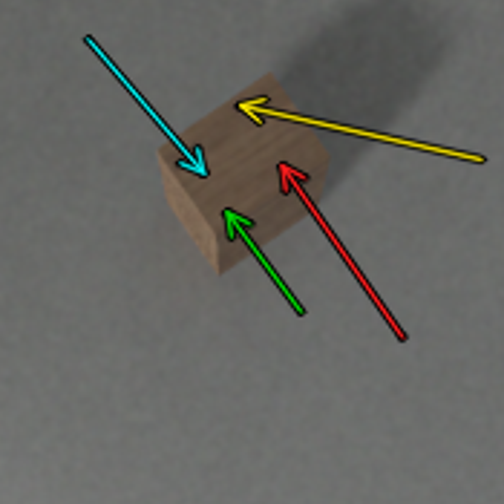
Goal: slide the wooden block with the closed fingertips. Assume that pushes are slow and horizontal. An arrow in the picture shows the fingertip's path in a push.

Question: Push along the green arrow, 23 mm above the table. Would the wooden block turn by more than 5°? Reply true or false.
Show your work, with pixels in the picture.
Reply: The push goes from [301, 312] to [227, 212].
In the picture, it goes mostly up.
The center of mass is at [242, 181]. Projected to the push's height, it's at [243, 165].
The push's line passes left of the center of mass.
Pushing up, left of the center of mass, turns it clockwise.
Answer: true
